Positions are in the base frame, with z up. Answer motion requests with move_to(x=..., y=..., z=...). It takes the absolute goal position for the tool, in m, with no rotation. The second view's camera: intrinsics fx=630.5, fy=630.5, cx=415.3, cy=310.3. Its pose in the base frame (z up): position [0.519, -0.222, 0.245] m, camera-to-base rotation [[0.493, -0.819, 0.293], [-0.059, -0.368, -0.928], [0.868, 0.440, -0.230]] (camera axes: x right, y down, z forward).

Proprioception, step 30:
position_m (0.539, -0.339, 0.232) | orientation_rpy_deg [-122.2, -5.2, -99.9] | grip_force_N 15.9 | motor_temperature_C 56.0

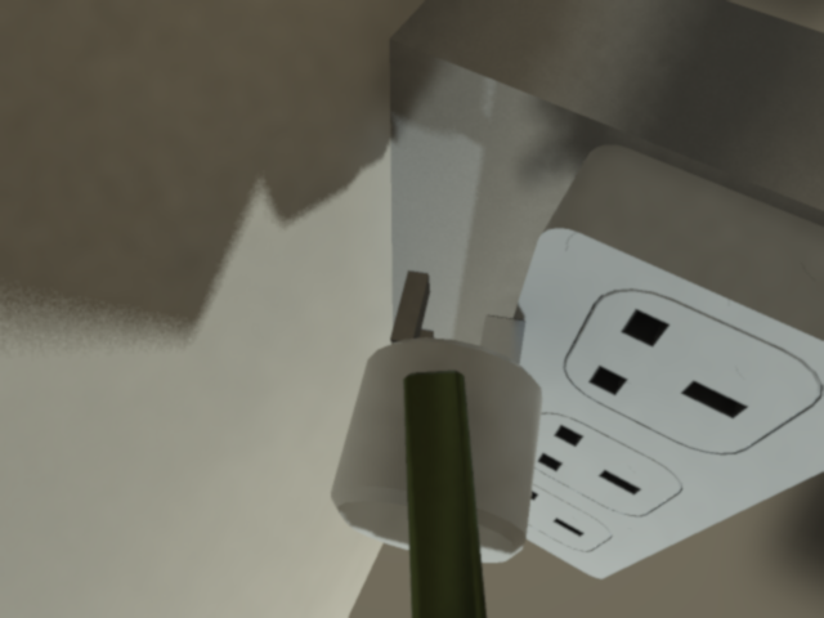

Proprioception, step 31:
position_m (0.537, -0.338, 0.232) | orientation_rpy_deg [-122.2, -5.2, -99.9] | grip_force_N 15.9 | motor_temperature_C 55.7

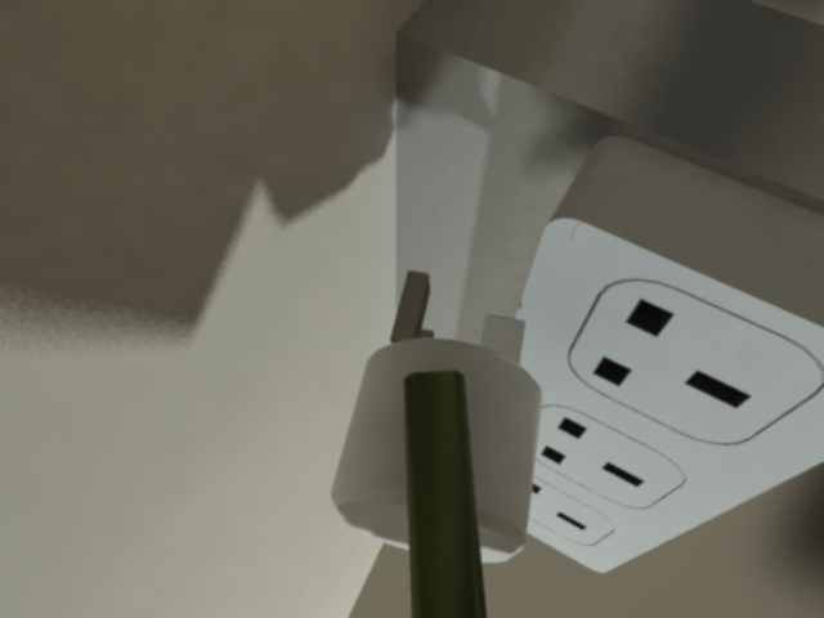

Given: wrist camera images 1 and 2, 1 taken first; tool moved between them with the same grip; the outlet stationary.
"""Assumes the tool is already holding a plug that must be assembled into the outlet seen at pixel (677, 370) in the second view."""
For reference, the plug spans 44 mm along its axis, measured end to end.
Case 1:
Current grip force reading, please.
15.9 N
